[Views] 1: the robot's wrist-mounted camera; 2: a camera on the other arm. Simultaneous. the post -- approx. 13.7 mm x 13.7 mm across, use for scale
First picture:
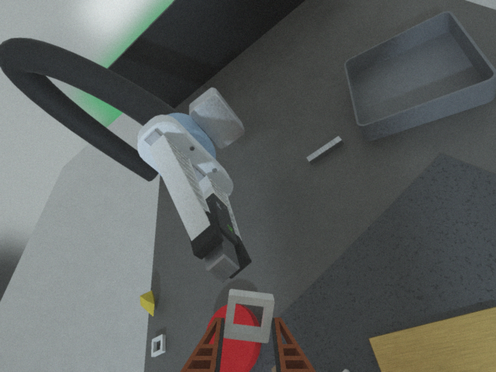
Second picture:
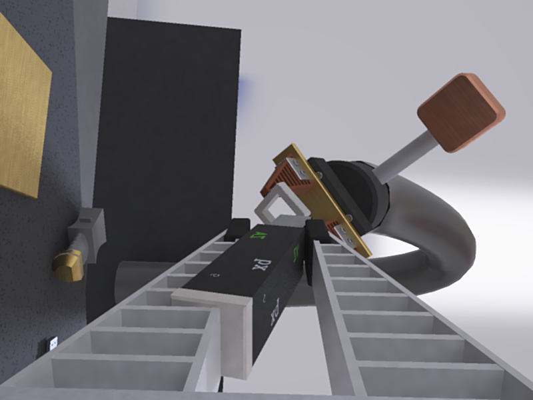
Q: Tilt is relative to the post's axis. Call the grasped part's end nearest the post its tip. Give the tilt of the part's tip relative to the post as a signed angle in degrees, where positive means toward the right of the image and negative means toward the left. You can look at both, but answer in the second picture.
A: -17°
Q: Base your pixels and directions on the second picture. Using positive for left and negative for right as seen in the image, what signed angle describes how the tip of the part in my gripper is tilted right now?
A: 17°
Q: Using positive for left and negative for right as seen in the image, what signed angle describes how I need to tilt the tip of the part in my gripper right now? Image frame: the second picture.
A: -17°
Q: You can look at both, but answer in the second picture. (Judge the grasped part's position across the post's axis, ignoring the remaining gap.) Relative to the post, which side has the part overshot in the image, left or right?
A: Left
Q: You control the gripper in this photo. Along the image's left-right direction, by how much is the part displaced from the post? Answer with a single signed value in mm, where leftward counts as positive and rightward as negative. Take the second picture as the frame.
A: +13.7 mm
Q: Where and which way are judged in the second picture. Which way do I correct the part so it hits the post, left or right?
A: right
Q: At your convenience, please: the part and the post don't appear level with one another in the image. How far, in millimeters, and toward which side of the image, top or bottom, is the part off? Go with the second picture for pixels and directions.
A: Toward the top, 1.6 mm
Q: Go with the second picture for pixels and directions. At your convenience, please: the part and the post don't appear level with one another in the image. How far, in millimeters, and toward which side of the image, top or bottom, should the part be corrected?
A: Toward the bottom, 1.6 mm
